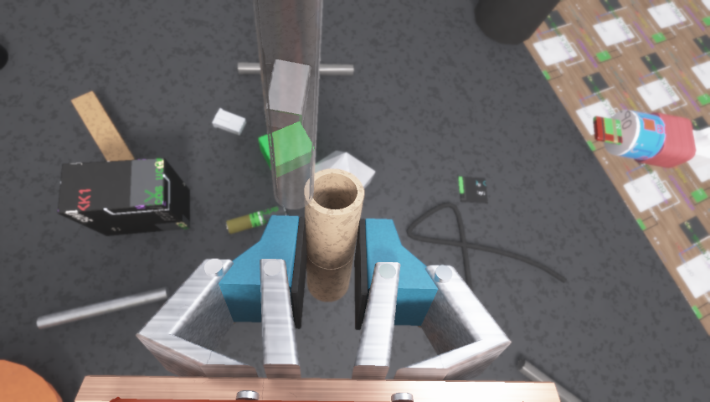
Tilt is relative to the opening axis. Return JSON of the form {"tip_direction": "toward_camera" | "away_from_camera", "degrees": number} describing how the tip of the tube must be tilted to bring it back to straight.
{"tip_direction": "toward_camera", "degrees": 5}
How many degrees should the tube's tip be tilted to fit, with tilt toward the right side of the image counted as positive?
2°
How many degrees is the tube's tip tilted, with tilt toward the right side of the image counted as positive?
-2°
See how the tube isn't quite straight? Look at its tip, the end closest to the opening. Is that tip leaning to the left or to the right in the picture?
Left
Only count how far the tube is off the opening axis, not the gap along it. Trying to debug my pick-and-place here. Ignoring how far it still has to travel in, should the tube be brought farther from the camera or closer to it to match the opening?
Farther
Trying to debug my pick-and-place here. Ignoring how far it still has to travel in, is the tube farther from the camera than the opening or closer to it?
Closer
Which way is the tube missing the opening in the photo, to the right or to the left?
It's missing it to the left.
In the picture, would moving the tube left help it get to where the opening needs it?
No
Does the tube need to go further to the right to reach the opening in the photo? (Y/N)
Y
